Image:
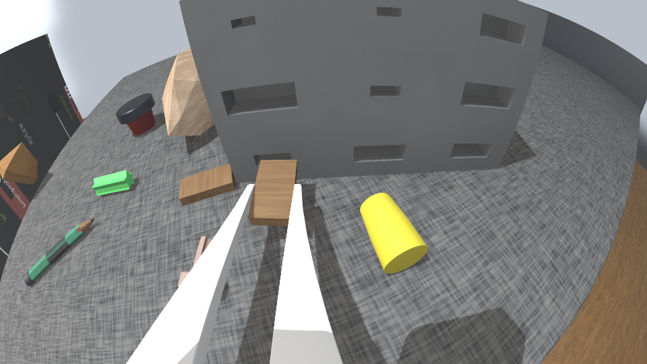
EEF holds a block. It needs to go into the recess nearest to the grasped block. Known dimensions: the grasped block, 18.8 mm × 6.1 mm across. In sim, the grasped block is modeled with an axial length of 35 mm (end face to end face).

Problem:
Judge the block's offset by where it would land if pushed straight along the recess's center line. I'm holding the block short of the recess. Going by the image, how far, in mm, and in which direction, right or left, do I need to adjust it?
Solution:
3.8 mm, left
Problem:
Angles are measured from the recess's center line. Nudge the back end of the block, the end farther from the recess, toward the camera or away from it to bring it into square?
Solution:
Toward the camera
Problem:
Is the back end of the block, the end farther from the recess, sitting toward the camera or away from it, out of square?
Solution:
Away from it
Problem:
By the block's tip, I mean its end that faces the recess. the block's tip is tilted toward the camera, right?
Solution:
yes
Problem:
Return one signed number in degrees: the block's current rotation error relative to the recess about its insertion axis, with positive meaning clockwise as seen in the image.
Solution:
4
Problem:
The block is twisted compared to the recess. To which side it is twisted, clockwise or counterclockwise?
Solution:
Clockwise
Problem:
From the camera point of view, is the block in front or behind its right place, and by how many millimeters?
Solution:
In front, 3.3 mm
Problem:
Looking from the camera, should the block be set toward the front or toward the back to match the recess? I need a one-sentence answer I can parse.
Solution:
It should be set toward the back.
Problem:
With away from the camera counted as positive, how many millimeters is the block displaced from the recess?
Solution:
-3.3 mm
